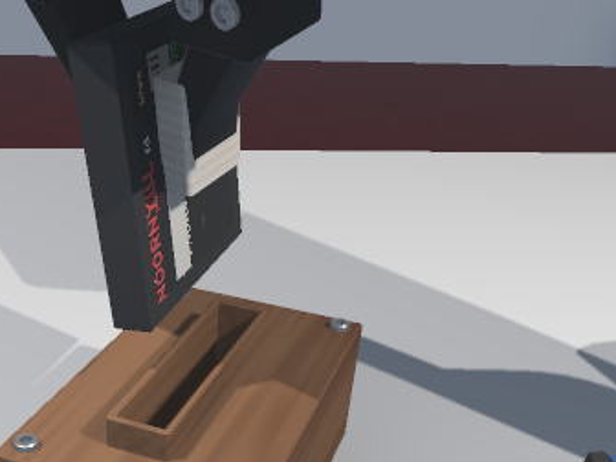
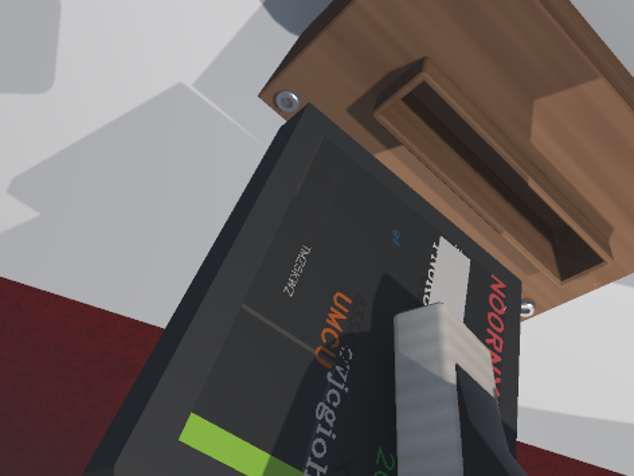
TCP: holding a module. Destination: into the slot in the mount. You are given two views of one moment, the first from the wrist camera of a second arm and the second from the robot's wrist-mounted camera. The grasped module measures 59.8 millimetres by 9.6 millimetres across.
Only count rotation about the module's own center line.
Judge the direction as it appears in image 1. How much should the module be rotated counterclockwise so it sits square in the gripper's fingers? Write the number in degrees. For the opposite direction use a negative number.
-17

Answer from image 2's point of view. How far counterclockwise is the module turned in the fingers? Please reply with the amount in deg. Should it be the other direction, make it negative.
17
